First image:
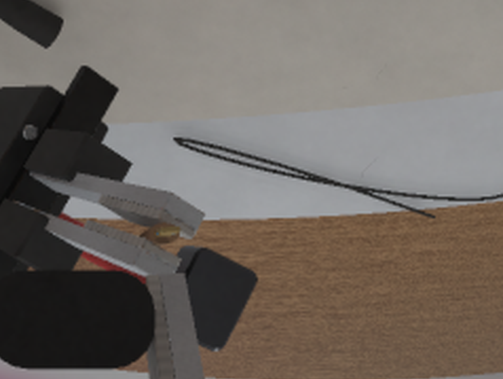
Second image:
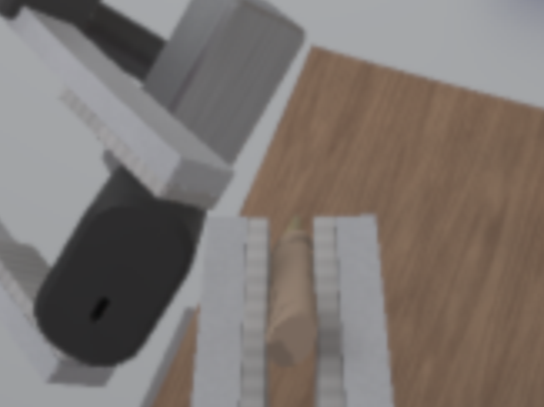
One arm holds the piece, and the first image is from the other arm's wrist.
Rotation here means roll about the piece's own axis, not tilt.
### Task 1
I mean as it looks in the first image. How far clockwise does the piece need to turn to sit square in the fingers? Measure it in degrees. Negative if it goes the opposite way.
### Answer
28.8
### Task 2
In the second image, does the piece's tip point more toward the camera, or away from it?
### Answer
Away
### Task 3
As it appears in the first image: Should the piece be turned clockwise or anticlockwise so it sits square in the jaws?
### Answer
Clockwise
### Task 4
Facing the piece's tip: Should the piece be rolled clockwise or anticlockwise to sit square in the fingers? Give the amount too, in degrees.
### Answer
28.8° clockwise
